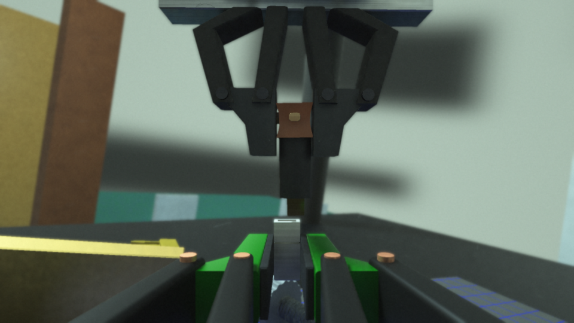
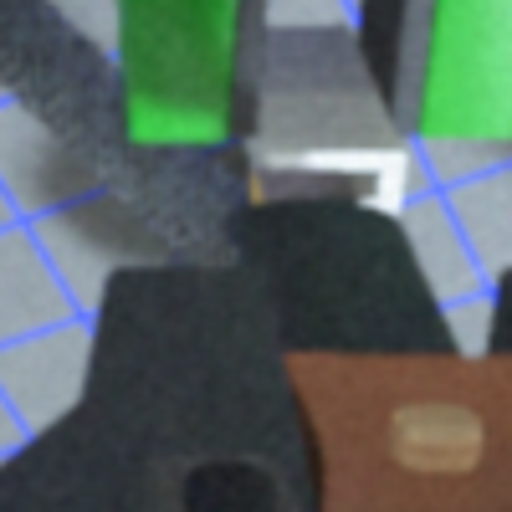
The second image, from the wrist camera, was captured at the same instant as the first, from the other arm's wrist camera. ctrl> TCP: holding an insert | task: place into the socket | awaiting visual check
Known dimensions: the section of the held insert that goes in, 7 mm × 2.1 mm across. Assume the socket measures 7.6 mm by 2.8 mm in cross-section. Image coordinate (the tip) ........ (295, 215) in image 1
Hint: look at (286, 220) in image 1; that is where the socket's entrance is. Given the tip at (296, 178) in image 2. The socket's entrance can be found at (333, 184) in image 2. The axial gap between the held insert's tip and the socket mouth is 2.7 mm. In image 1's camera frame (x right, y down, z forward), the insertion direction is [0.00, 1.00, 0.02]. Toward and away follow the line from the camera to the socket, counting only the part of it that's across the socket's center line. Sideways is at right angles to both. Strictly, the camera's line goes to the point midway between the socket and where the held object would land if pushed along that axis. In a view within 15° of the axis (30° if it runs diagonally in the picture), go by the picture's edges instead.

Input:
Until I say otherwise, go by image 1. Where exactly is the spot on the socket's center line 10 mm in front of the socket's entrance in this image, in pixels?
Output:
(286, 196)
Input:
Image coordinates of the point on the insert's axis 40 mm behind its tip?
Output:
(294, 115)
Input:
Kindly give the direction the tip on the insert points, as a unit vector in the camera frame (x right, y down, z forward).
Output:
[0.01, 1.00, 0.06]
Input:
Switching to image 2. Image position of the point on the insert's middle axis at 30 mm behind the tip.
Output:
(385, 419)
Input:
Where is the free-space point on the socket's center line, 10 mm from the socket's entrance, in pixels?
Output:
(358, 255)
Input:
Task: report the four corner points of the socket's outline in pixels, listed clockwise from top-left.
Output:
(286, 169), (383, 169), (380, 199), (284, 200)
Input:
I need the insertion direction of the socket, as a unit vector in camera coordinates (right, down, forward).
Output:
[-0.01, -0.46, 0.89]
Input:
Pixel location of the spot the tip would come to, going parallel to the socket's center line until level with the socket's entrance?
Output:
(291, 160)
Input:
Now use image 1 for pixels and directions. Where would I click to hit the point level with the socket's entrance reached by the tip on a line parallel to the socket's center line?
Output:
(295, 221)
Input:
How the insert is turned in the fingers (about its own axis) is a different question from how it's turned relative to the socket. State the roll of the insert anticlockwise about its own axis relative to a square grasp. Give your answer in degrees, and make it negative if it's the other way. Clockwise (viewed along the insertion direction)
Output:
-2
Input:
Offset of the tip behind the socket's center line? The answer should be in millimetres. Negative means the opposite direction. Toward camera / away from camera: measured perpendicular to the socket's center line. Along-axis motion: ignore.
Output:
-2
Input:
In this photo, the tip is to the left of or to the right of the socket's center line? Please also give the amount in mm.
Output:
right, 4 mm
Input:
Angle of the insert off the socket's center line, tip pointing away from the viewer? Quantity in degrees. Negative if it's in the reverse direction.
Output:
2
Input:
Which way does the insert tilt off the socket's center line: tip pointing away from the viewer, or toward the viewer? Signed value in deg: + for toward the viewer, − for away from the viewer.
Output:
-2
